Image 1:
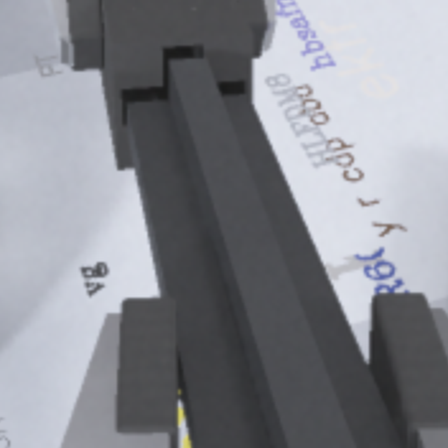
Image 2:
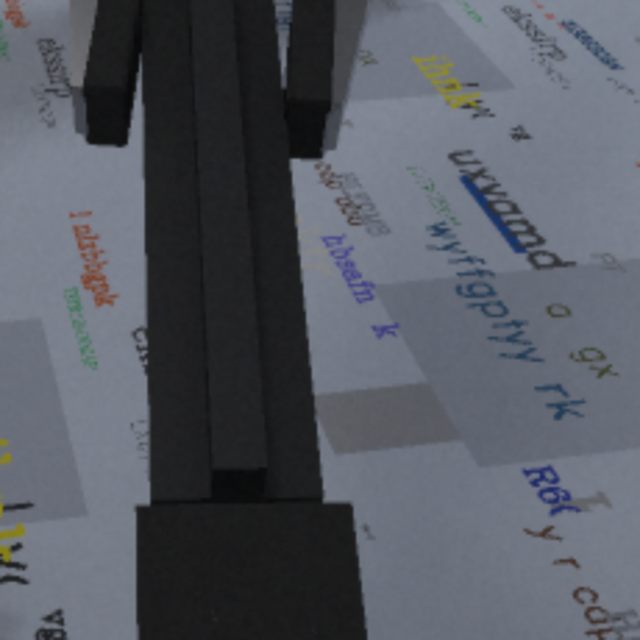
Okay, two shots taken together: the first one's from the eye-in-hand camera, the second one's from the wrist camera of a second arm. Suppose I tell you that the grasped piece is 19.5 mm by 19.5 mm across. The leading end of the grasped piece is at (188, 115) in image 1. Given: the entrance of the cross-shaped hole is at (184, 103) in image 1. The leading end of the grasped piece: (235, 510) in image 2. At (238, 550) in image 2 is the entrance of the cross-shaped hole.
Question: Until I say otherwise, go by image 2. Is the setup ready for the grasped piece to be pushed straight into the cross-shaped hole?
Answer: Yes. It's lined up and straight, so guide it straight in.
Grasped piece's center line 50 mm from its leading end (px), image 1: (246, 300)
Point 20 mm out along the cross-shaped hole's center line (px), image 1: (202, 162)
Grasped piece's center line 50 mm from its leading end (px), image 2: (216, 180)
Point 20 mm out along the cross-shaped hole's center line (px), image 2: (229, 400)
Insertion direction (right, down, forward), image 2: [0.00, 0.84, -0.54]
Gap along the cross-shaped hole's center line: 5.0 mm
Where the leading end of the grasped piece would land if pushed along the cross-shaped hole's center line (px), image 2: (237, 549)
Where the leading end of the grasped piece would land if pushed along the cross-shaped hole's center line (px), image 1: (184, 101)

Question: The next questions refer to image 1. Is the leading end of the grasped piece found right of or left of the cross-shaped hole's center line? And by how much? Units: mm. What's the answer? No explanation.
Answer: Right, 0.1 mm

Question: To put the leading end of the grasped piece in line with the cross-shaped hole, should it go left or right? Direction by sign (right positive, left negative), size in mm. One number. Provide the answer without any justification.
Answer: -0.1
